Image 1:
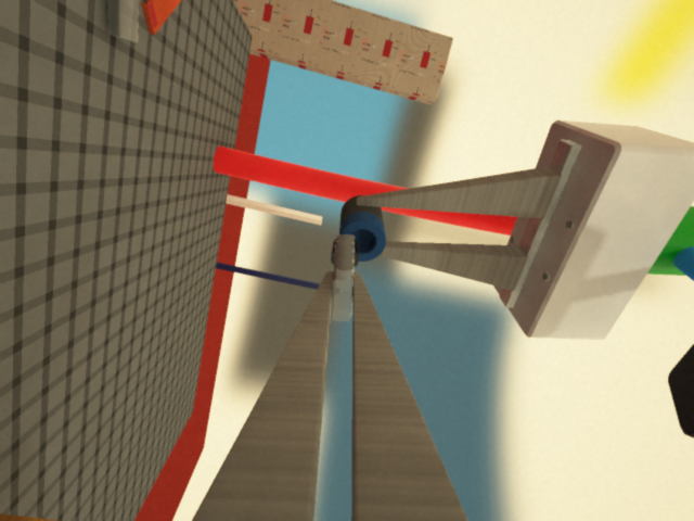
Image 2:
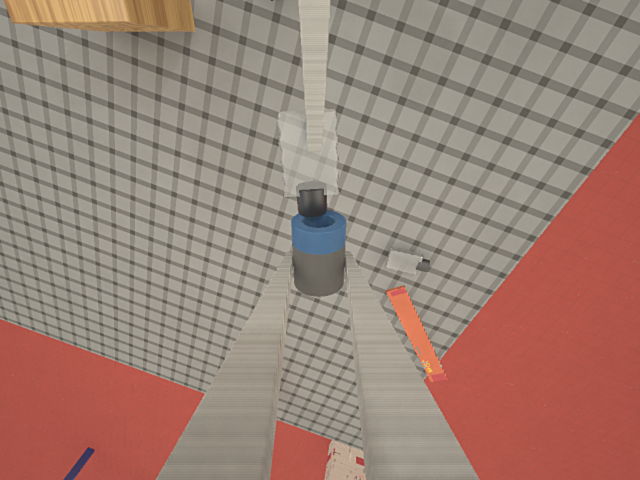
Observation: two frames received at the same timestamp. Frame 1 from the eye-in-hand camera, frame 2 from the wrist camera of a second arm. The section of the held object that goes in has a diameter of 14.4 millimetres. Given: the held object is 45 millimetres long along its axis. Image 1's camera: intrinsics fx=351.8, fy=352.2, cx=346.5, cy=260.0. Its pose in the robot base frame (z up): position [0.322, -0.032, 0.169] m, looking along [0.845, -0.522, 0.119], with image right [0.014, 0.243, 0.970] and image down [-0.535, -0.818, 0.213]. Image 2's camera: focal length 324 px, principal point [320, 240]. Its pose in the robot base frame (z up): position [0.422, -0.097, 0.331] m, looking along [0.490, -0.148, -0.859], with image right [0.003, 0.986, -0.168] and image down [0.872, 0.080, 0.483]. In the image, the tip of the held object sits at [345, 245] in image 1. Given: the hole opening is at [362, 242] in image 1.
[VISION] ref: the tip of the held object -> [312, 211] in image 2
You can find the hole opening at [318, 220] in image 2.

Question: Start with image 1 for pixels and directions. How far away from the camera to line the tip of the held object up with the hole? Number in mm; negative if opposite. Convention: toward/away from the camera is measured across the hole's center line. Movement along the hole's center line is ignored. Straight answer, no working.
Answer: -2.2
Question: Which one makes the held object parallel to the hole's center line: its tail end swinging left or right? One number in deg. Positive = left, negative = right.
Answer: -1
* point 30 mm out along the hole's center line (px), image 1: [363, 273]
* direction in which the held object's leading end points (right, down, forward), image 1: [0.03, -0.57, 0.82]
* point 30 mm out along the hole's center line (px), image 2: [318, 155]
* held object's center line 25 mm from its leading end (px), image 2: [309, 160]
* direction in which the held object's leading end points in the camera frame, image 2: [0.04, 0.88, 0.48]
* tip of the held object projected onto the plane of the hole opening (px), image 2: [312, 212]
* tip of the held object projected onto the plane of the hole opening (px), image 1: [345, 245]
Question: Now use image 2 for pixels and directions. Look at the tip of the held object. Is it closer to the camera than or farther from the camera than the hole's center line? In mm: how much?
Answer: farther, 8.9 mm
